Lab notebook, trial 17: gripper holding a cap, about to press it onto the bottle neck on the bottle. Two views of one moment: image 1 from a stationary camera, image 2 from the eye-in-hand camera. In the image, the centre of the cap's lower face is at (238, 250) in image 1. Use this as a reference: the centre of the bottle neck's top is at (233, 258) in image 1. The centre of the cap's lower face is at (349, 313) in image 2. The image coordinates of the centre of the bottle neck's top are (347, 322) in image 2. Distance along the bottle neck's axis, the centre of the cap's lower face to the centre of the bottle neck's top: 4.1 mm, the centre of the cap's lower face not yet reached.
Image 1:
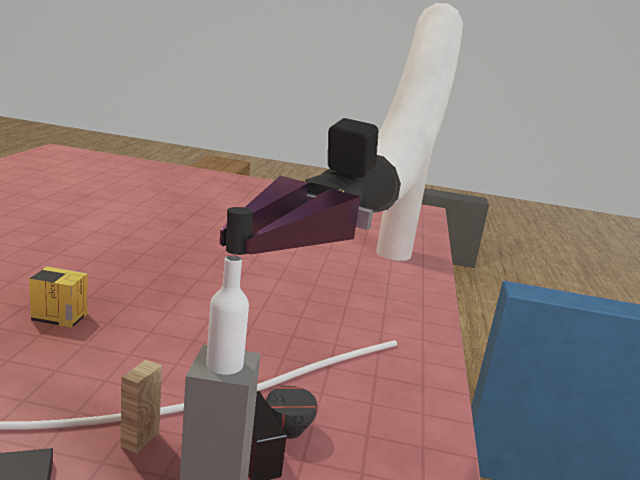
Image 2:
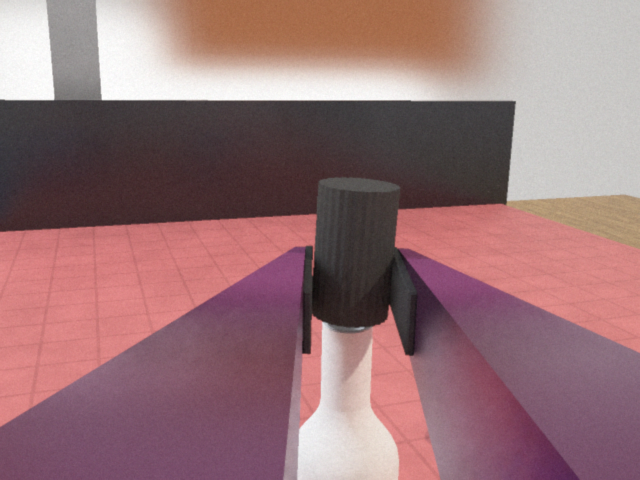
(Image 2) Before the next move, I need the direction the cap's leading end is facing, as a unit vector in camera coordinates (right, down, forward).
[-0.06, 0.97, 0.25]
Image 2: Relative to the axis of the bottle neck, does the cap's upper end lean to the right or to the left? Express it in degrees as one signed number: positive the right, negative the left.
3
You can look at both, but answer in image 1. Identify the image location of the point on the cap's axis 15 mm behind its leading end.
(239, 228)
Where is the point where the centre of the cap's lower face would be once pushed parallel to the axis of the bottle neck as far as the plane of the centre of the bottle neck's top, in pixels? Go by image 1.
(237, 256)
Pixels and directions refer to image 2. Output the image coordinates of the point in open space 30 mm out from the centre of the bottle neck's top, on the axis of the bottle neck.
(351, 185)
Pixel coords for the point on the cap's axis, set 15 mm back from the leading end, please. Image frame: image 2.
(354, 243)
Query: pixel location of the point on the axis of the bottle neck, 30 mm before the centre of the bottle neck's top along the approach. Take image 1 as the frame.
(237, 214)
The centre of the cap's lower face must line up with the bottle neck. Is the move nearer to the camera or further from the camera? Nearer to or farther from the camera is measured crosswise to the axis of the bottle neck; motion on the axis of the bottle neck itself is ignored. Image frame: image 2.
further
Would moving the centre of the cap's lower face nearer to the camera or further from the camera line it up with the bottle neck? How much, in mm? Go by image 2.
4.9 mm further
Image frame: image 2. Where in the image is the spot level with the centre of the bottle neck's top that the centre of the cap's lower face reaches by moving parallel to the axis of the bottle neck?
(348, 331)
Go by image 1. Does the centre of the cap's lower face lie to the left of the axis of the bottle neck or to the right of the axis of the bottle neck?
right
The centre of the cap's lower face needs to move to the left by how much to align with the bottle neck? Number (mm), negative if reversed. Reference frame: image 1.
2.7
